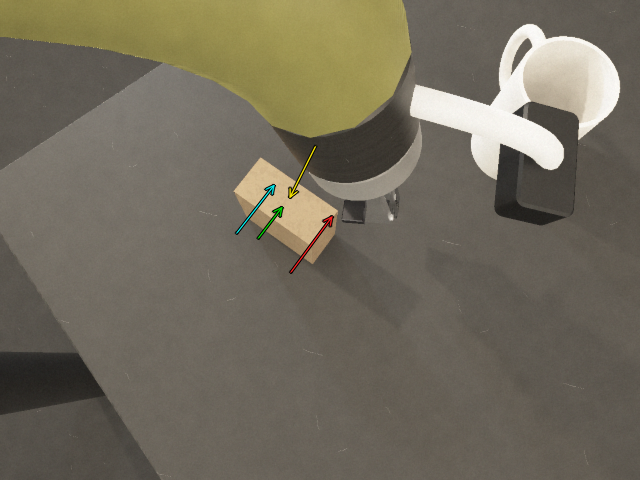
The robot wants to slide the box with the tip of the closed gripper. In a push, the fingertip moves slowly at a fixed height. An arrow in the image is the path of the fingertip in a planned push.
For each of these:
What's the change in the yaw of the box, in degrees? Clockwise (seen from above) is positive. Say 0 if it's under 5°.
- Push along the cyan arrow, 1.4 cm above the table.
50
